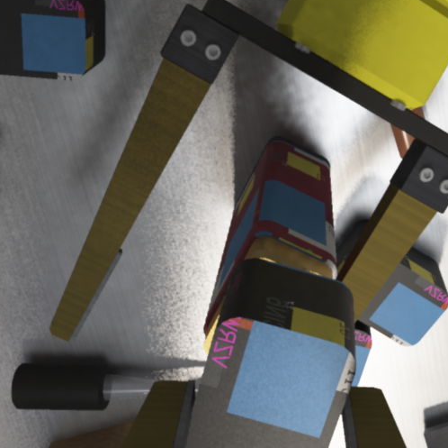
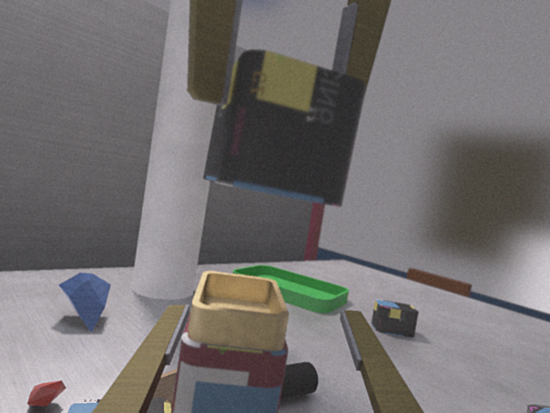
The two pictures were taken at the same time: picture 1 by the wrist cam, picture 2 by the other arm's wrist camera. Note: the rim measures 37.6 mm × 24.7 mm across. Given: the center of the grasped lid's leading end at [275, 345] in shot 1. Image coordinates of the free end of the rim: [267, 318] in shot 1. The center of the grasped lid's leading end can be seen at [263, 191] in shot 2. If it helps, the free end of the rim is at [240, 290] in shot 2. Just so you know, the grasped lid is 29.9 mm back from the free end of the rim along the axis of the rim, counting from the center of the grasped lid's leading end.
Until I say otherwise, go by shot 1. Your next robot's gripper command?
Tilt the grasped lid's tail end 2° right, pivoting on its leading end. Twist it 11° clockwise, as seen from its tail end. Move the grasped lid 2.7 mm left and 10.8 mm to the far side. Then push it straight on.
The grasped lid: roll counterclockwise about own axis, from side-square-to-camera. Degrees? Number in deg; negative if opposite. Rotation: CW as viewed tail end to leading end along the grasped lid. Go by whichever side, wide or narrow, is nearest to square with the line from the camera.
-8
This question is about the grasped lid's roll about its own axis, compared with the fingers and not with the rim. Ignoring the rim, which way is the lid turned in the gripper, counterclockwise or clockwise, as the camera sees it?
It's turned clockwise in the gripper.
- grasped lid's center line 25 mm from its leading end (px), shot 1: [265, 410]
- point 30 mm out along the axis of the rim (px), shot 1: [260, 382]
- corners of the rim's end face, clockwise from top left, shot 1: [256, 245], [338, 283], [277, 386], [199, 351]
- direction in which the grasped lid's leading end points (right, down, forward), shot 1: [0.07, -0.32, 0.94]
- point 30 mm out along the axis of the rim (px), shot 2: [256, 189]
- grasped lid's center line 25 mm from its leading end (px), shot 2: [282, 95]
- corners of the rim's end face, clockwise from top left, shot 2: [204, 270], [275, 279], [291, 318], [190, 306]
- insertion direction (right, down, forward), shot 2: [-0.16, 0.99, 0.05]
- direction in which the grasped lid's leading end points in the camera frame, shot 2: [-0.19, 0.98, 0.05]
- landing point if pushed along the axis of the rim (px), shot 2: [246, 303]
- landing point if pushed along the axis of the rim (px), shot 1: [280, 284]
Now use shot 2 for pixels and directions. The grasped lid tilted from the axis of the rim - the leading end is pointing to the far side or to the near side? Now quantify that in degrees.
0°
